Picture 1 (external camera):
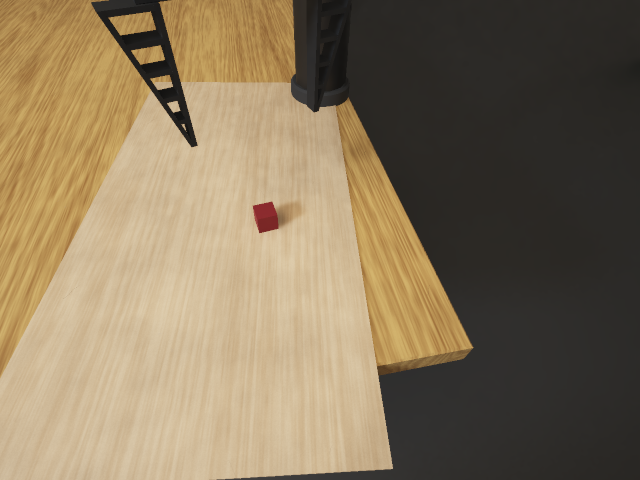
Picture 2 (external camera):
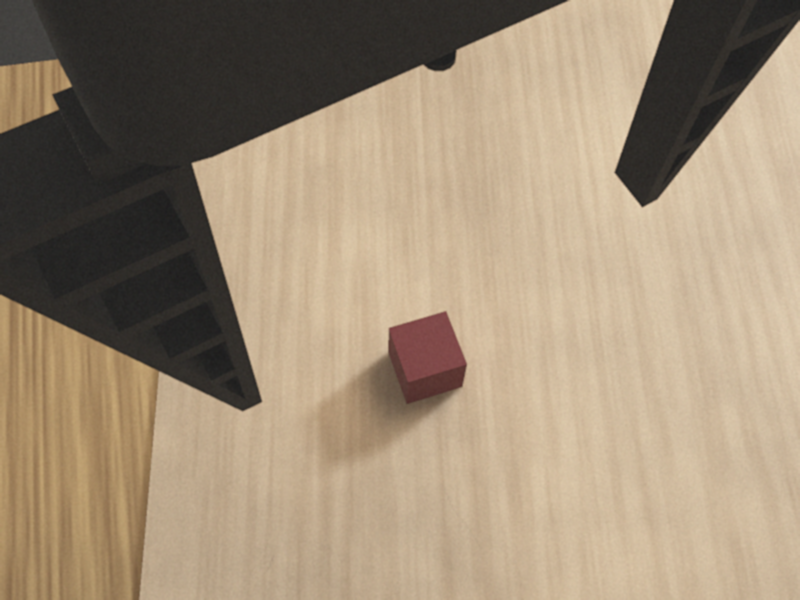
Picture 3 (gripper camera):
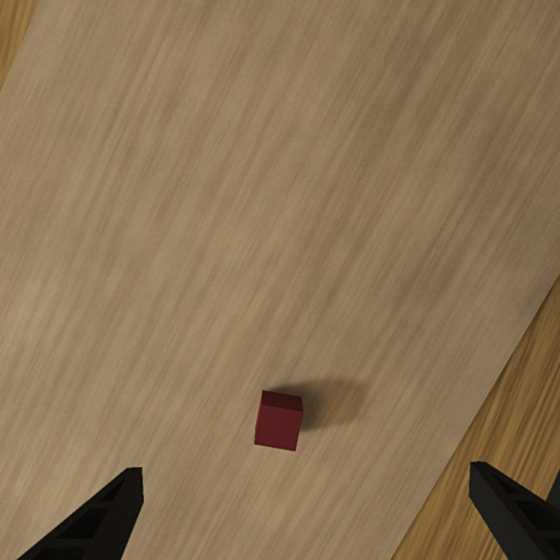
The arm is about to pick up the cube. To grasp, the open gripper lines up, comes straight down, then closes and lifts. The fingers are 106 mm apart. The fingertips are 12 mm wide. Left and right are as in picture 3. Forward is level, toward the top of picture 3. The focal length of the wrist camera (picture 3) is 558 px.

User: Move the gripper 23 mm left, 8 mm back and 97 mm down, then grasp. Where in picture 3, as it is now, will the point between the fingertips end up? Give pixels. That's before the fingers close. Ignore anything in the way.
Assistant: (248, 397)

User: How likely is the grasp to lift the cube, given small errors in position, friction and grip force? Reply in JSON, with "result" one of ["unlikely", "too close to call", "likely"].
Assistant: {"result": "too close to call"}

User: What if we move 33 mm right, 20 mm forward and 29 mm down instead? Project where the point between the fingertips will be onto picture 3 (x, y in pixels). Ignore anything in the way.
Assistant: (391, 391)

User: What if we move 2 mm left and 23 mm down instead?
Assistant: (298, 449)
